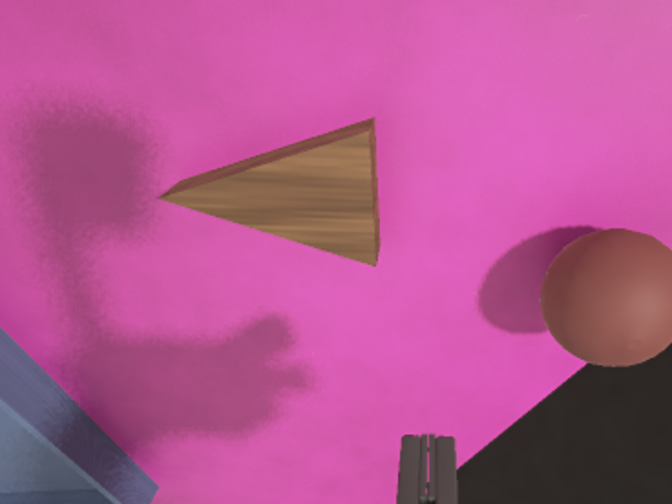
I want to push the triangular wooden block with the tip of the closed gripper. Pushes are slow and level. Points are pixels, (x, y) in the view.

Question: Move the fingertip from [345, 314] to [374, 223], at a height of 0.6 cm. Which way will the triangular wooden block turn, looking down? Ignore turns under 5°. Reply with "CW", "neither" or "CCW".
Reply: CCW
